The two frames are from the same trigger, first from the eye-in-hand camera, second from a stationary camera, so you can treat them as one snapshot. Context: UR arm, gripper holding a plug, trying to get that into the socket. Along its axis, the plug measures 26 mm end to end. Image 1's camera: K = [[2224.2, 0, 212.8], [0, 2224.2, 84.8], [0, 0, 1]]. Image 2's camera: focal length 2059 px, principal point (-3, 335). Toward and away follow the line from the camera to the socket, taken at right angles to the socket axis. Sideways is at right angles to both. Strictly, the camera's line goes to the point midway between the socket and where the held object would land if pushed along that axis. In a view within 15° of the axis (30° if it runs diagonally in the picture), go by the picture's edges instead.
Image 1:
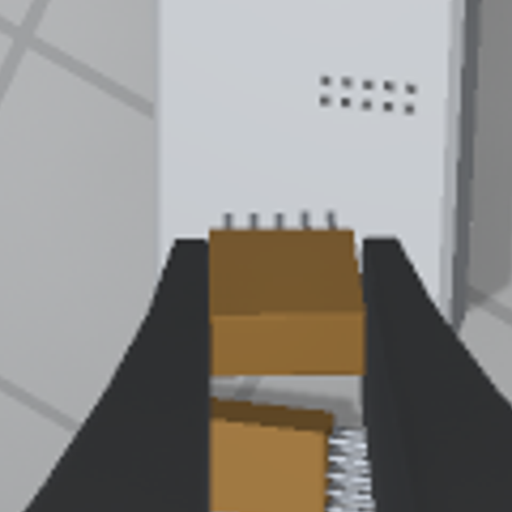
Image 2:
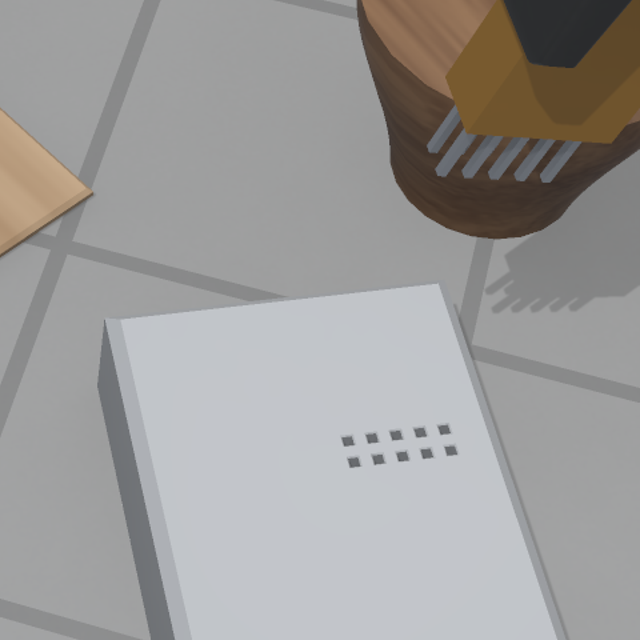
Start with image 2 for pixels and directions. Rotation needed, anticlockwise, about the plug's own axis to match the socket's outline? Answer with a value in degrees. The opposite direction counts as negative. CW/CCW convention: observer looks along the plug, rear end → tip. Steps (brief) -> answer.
Across its tip, its midline runs from (432, 160) to (544, 167)
Matched to the socket, that would run from (431, 159) to (544, 168)
So it's rolled about 1° anticlockwise
Answer: -1
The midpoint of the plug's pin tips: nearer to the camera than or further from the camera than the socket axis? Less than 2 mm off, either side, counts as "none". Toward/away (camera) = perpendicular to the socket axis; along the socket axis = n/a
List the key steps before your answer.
Image 2: tip at (488, 164), socket at (399, 445)
Image 1: tip at (279, 227), socket at (367, 95)
Let g be the gap along the axis, d the offset away from image 2's camera, and s the offset to the right in image 2
s ≈ -0.6 mm
In image 2 it looks 25.0 mm out along the axis: 0.55 g + 0.83 d = 25.0
In image 1 it looks 15.8 mm out along the axis: 0.38 g - 0.92 d + 0.04 s = 15.8
Solving: g = 44.0 mm, d = 1.0 mm
Answer: none
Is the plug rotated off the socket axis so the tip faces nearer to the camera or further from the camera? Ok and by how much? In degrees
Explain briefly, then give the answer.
If it were straight, the plug would be seen about 42° from end-on
It's seen about 50° from end-on
Its rear end leans 50 - 42 = 8° further from the camera, so its tip points nearer to the camera
Answer: 8° nearer
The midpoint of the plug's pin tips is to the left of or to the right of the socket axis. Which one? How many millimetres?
0.6 mm left
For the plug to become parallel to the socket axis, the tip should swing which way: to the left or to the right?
Right
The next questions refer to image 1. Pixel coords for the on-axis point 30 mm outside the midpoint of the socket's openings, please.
(310, 188)
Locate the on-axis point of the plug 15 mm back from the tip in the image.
(284, 293)
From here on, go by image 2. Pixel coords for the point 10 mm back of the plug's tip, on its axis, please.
(546, 86)
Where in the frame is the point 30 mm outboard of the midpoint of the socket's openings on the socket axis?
(459, 270)
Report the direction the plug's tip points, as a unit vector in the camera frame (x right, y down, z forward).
[-0.28, 0.57, 0.77]
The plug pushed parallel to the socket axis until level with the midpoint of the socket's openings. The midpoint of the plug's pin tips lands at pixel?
(396, 435)
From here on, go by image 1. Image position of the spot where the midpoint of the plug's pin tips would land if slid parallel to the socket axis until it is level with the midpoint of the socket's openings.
(367, 85)
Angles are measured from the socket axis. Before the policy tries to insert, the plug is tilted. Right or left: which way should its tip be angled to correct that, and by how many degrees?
Right, 14 degrees
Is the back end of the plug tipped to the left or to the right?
right
